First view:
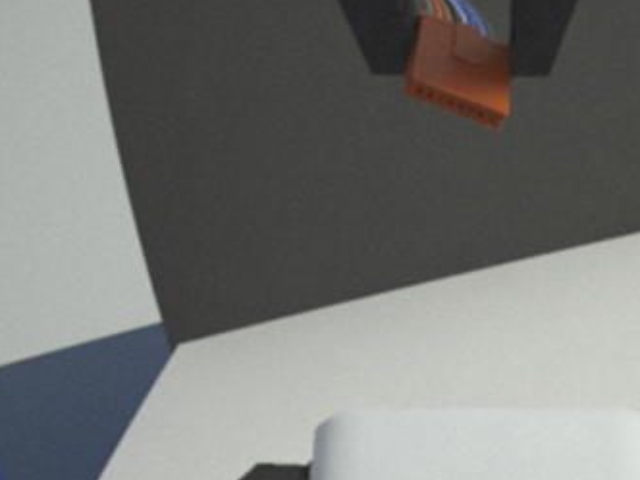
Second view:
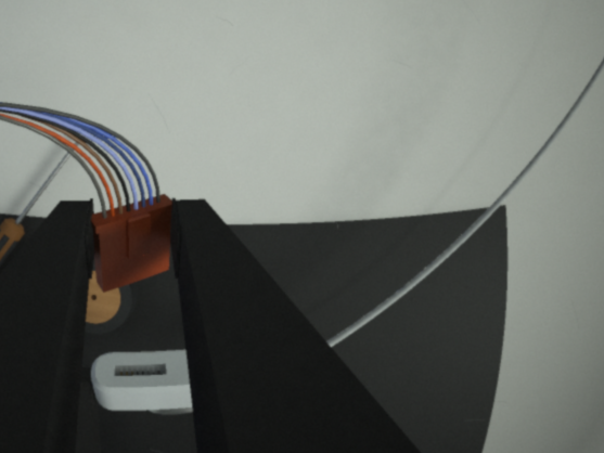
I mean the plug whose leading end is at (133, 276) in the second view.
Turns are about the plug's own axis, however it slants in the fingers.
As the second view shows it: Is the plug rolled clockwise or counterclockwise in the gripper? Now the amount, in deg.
counterclockwise, 27°

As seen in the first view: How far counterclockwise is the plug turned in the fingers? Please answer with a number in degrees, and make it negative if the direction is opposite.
-27

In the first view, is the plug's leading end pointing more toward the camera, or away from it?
toward

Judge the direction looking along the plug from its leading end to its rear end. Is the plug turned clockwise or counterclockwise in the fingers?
clockwise
